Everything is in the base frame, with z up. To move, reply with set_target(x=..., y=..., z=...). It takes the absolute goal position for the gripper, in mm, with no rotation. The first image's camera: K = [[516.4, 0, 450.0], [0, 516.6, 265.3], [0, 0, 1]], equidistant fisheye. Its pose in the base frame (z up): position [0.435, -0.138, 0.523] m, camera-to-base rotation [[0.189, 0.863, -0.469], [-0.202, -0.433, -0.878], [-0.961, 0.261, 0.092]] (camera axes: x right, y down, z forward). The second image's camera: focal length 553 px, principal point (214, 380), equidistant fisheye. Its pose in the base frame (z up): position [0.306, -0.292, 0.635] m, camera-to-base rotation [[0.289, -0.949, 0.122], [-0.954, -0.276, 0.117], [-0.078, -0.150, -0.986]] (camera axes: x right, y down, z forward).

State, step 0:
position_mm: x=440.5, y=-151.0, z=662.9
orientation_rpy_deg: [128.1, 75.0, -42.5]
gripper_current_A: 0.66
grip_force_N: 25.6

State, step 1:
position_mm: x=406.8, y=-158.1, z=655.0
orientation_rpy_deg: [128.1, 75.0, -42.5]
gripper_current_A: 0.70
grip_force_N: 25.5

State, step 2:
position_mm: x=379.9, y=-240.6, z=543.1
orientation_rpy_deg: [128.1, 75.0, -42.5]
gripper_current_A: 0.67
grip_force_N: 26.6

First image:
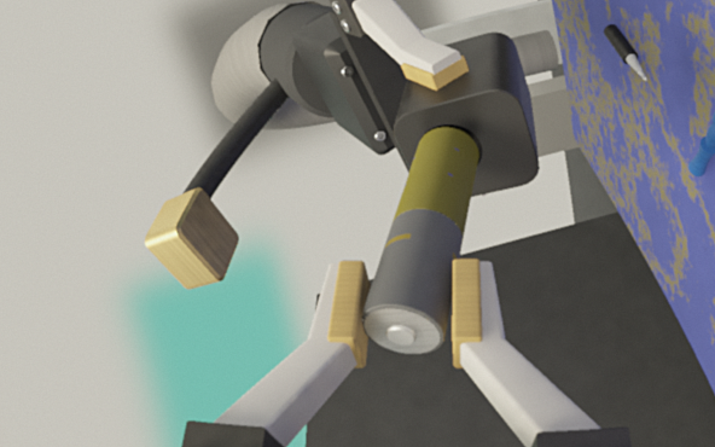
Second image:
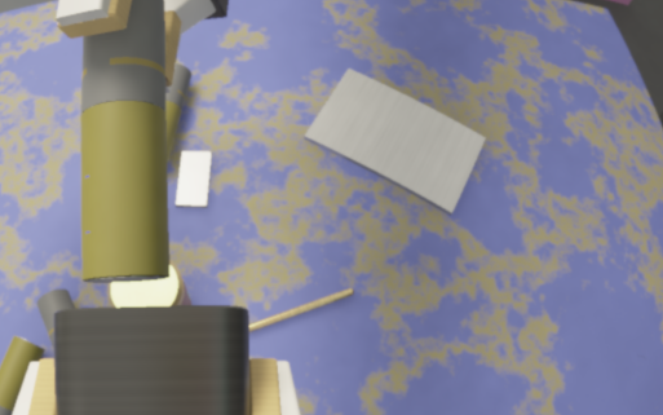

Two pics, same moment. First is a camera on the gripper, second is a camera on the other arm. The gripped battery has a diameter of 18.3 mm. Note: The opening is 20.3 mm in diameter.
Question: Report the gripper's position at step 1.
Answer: x=406.8, y=-158.1, z=655.0

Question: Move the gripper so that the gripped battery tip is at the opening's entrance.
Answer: set_target(x=374.3, y=-247.0, z=542.8)
